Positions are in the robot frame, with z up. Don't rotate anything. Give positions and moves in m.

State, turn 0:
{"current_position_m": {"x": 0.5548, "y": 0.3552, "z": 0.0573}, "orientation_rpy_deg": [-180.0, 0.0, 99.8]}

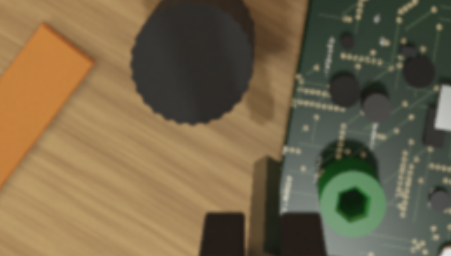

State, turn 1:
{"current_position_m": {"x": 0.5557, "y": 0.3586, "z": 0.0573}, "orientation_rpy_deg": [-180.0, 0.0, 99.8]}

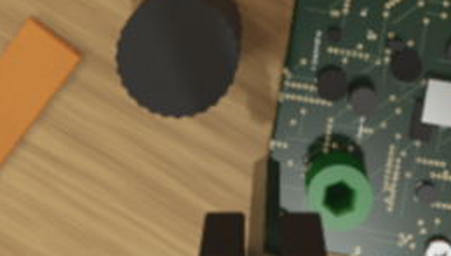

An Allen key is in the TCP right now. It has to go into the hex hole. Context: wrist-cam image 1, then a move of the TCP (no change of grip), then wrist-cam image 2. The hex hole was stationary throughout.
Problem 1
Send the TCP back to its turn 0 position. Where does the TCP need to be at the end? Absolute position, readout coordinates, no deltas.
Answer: {"x": 0.5548, "y": 0.3552, "z": 0.0573}
